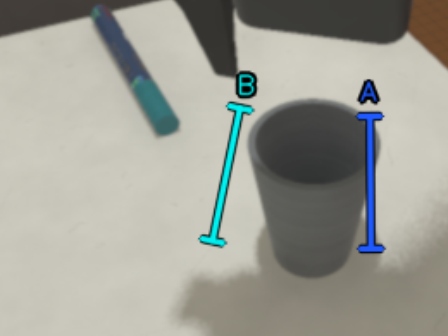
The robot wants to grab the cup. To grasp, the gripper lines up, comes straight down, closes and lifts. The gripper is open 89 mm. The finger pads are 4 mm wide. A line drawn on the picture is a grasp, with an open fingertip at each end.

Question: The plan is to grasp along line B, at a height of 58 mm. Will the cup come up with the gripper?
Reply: No.
